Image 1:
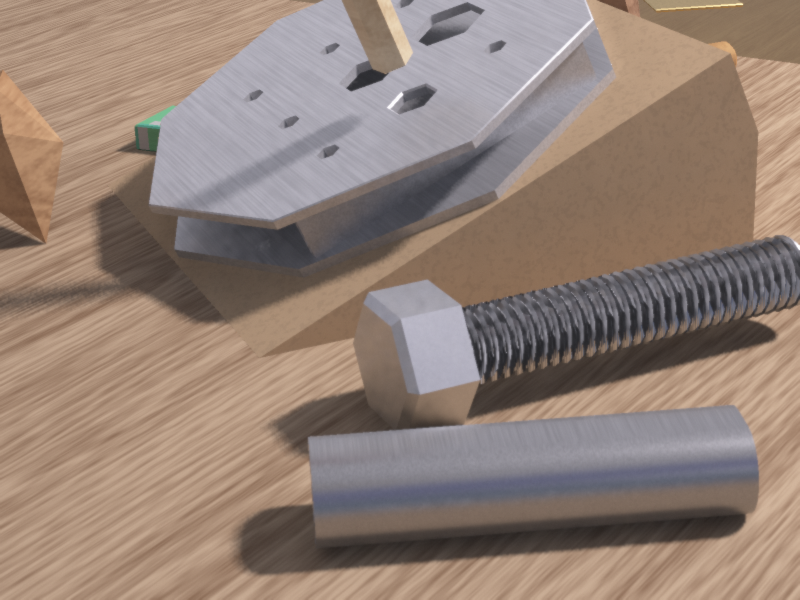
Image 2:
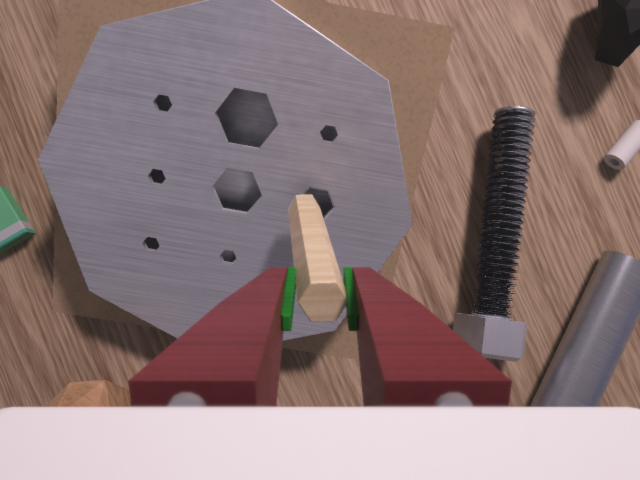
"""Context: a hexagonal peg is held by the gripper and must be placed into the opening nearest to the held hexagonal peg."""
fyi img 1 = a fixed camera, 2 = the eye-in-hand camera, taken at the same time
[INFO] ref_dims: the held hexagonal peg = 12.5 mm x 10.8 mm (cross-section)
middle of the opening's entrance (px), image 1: [412, 98]
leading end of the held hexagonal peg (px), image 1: [393, 61]
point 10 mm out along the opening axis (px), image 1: [398, 69]
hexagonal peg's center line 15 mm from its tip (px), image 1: [373, 18]
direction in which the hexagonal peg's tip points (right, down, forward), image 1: [0.36, 0.73, 0.58]
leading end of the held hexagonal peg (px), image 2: [303, 208]
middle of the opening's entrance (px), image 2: [315, 204]
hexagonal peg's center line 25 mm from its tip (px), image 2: [308, 228]
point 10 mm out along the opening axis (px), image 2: [315, 211]
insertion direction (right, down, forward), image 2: [0.00, -0.32, 0.95]
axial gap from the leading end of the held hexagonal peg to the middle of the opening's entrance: 1.10 cm
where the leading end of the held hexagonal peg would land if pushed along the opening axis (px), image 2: [304, 200]
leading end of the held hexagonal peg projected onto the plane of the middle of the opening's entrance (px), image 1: [408, 93]

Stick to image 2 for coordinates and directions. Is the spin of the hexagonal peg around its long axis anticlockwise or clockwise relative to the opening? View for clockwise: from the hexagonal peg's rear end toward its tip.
anticlockwise

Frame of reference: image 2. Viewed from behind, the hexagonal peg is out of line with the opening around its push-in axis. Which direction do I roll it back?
Clockwise

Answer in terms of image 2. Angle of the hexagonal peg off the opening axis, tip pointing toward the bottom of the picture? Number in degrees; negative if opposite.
-1

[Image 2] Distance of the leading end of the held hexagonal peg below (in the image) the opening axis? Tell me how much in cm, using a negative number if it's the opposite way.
-0.17

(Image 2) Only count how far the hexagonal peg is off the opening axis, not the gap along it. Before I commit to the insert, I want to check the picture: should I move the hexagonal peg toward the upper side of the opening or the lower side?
Move it toward the lower side in the picture.

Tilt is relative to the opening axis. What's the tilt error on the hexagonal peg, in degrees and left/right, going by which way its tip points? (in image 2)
5° left

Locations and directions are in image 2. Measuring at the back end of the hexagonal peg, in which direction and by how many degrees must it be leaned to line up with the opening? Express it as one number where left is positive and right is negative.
+5°
